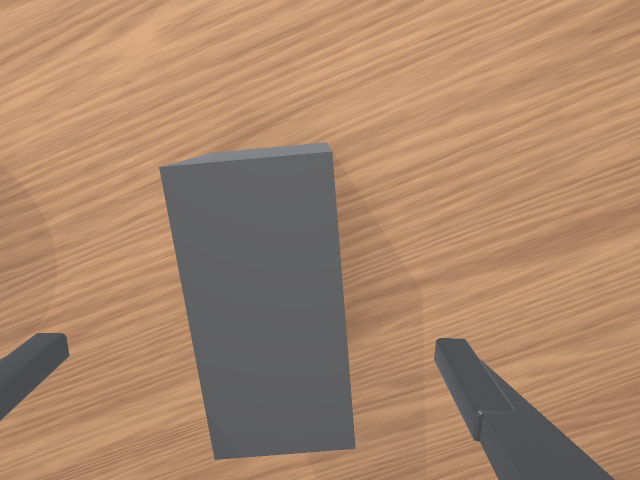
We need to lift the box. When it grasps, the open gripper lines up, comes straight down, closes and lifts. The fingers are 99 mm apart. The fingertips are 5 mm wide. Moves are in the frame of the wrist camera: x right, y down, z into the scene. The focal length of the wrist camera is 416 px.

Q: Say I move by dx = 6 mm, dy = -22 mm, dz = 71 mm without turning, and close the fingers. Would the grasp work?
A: Yes.
